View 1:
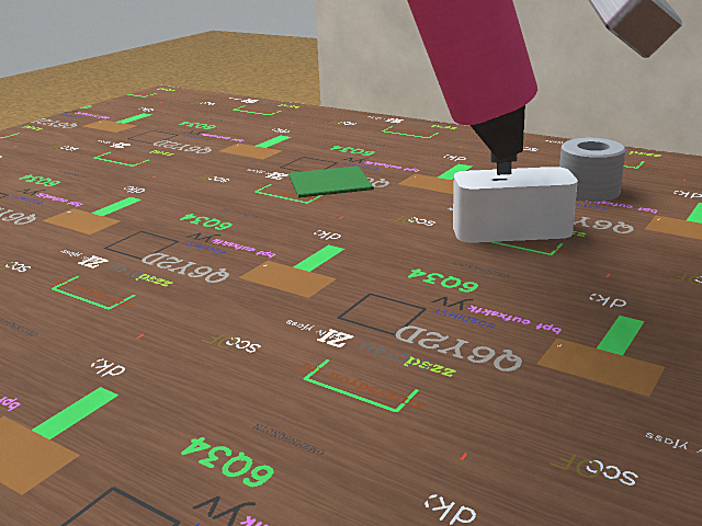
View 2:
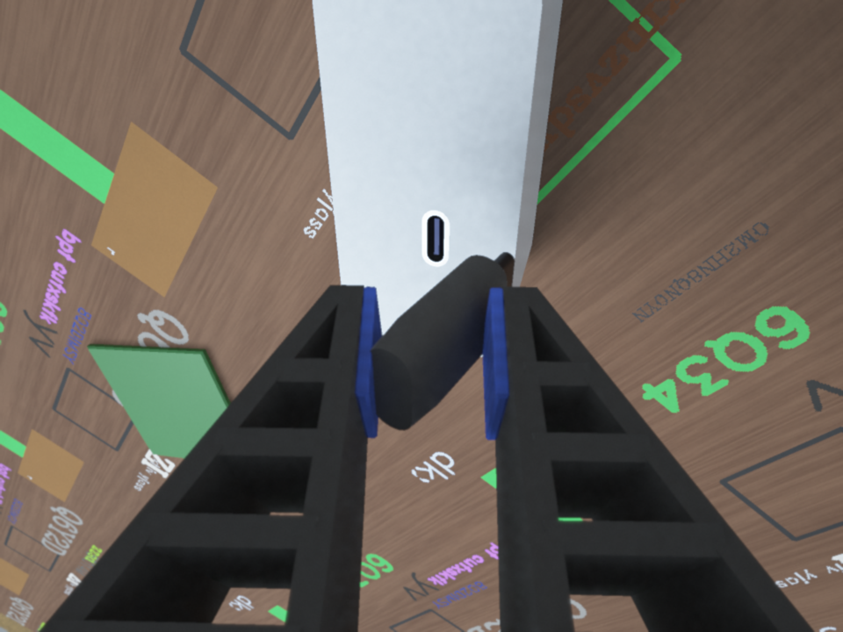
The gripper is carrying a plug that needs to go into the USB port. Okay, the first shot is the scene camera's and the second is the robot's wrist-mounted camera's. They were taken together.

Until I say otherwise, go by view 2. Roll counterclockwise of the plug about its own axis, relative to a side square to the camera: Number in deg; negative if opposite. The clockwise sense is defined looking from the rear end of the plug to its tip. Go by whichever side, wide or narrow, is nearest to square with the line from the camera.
32.8
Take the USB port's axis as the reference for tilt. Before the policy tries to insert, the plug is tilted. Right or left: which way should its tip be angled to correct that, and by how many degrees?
Left, 16.2 degrees
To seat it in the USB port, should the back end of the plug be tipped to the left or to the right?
right
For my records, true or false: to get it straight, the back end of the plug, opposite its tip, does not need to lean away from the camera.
True
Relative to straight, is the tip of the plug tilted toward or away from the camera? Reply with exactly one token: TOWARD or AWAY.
TOWARD
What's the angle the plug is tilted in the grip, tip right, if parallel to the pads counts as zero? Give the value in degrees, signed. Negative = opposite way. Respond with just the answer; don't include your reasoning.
32.2
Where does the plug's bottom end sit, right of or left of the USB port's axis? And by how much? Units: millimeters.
12.6 mm right
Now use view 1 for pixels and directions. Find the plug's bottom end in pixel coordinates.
(504, 174)
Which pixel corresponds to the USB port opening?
(499, 179)
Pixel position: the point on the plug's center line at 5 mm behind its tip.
(504, 165)
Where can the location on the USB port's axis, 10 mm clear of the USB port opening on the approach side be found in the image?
(500, 162)
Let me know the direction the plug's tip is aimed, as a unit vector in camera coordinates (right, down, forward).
[0.05, 0.99, 0.15]
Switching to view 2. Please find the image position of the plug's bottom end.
(506, 275)
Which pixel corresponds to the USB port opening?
(435, 239)
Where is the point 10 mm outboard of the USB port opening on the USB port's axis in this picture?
(418, 269)
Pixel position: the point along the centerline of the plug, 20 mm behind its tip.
(435, 345)
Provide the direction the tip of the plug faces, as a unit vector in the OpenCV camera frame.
[0.55, -0.51, 0.66]
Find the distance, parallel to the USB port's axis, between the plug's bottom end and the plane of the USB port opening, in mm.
7.4 mm
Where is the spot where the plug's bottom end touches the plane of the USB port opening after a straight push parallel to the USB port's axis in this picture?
(514, 251)
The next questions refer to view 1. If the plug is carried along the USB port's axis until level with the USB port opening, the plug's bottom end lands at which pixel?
(503, 187)
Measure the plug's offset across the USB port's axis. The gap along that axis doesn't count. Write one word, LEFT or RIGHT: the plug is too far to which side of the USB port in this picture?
RIGHT
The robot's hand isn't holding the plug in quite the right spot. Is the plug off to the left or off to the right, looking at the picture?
It's off to the right.
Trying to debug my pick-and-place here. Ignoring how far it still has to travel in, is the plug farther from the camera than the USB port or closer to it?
Closer
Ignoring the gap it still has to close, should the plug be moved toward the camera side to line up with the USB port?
No
